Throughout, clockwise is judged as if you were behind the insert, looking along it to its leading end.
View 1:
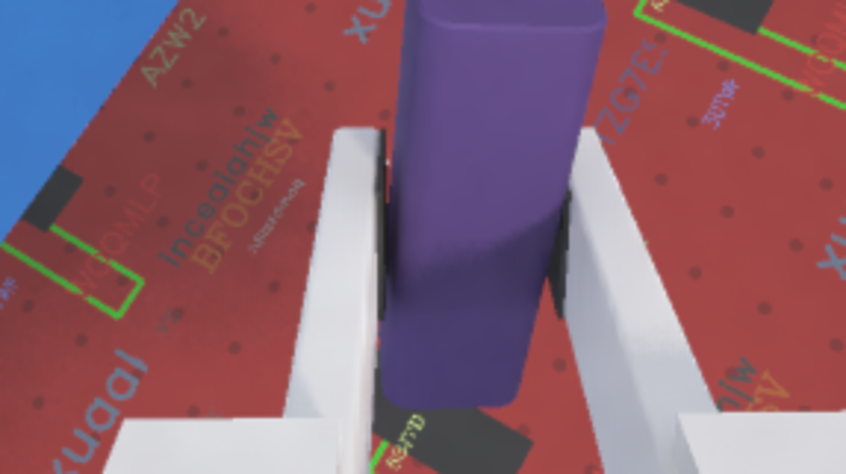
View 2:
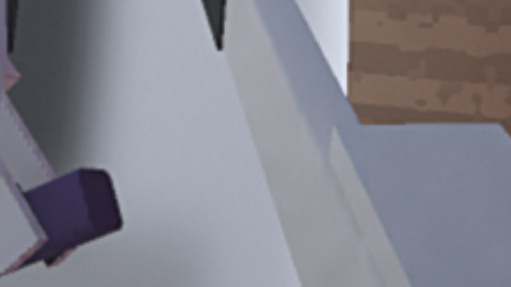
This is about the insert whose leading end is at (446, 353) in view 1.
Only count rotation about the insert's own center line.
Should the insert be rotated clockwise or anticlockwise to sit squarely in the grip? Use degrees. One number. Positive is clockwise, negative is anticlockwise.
3
